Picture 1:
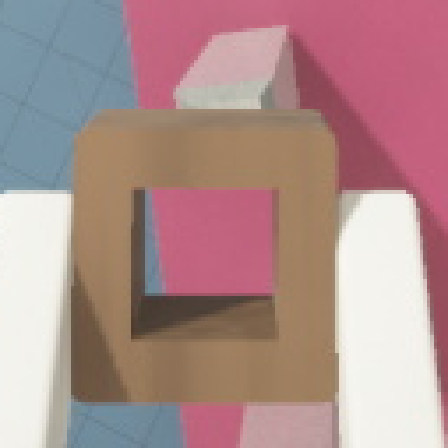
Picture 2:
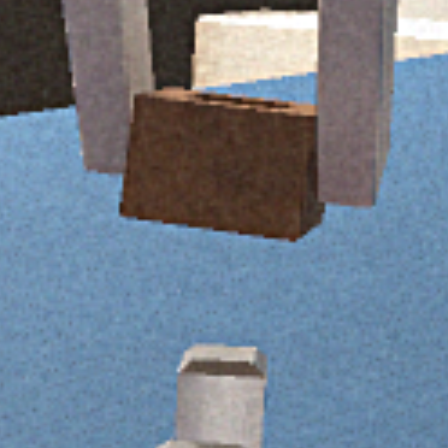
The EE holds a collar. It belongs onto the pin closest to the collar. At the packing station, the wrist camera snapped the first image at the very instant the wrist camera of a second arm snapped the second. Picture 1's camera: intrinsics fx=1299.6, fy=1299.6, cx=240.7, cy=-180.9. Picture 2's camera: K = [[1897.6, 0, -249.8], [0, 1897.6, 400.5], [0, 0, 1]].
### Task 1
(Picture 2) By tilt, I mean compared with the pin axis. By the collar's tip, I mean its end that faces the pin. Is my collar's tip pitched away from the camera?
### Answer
No.
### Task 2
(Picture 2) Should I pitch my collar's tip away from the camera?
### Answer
Yes.
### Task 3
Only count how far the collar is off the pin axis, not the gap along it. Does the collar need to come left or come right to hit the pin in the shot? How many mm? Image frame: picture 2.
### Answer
Right, 1.4 mm
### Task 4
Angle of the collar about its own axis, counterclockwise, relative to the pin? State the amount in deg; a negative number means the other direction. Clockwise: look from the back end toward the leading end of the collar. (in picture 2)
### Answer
-8
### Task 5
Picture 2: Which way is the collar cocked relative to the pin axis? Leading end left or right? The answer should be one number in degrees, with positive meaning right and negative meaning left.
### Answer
-5
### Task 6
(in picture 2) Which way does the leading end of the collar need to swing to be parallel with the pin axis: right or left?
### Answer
Right
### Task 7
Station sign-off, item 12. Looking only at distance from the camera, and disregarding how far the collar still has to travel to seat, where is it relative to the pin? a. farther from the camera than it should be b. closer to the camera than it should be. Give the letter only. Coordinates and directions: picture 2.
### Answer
b
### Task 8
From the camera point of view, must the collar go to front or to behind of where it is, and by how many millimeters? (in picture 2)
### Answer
To behind, 5.0 mm
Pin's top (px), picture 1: x=229, y=137
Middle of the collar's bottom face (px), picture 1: x=208, y=228
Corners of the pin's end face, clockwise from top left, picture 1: x=189, y=106, x=259, y=96, x=269, y=168, x=199, y=177
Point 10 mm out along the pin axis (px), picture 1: x=221, y=156
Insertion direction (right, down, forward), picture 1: [0.07, 0.04, 1.00]
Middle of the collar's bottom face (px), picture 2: x=222, y=220
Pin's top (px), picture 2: x=224, y=353
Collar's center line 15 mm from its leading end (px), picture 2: x=238, y=109
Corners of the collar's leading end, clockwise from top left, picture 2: x=116, y=216, x=155, y=200, x=323, y=223, x=297, y=242
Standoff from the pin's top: 19.9 mm
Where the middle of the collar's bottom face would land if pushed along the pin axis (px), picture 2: x=213, y=361
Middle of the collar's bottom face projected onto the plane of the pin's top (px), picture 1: x=225, y=181
